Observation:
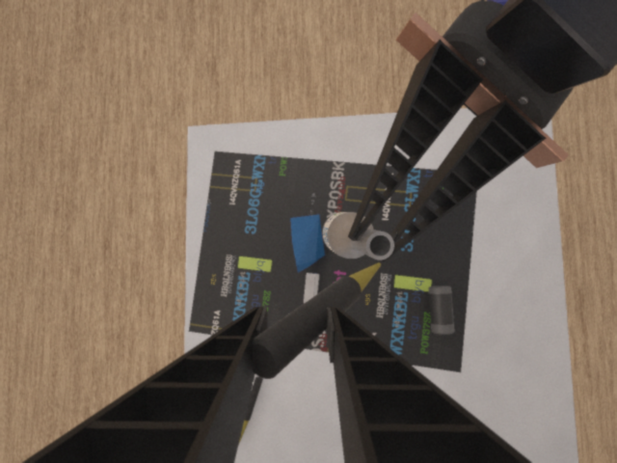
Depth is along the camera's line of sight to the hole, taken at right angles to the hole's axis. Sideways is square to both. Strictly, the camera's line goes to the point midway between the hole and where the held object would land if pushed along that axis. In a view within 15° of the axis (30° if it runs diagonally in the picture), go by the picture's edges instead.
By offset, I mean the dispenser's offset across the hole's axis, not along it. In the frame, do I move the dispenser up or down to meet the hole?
up

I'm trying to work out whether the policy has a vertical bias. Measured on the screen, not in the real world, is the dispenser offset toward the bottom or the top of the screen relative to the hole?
Bottom

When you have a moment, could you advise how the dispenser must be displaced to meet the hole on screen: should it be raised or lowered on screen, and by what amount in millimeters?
Raised, 9.5 mm

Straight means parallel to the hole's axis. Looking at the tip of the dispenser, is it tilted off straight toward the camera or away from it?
Away

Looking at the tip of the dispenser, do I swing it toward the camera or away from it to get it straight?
Toward

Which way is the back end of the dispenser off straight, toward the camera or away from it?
Toward the camera, by 28°.

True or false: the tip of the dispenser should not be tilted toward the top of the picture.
True
